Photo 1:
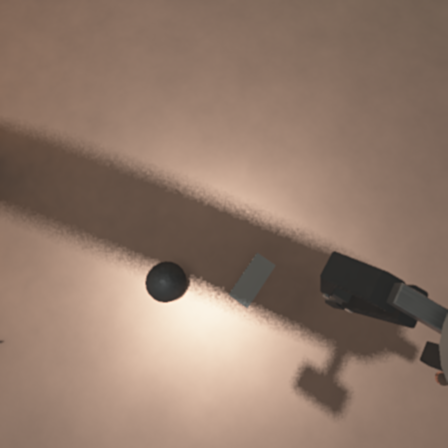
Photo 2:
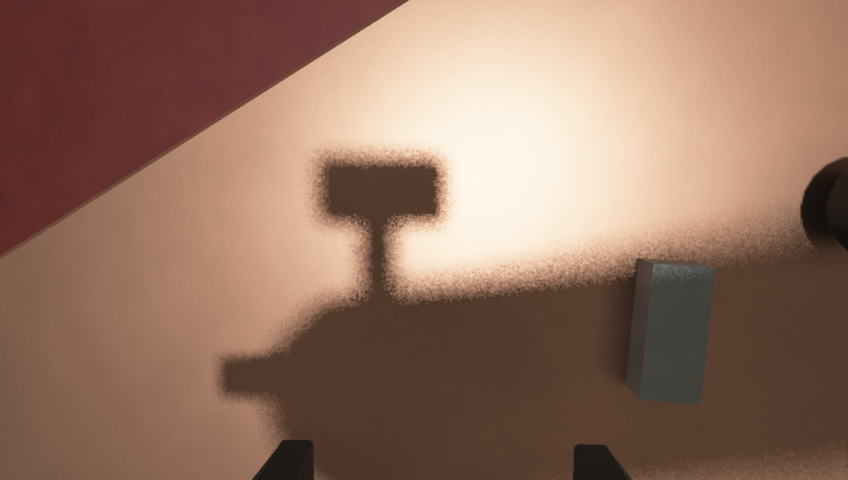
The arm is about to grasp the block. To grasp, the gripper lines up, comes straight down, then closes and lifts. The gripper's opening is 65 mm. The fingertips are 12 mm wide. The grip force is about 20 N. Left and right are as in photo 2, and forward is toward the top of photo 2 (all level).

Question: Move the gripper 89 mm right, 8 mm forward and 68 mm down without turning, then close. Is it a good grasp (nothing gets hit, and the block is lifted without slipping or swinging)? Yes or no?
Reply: No

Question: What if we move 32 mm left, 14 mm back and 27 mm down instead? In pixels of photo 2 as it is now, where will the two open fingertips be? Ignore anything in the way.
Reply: [230, 464] and [442, 468]
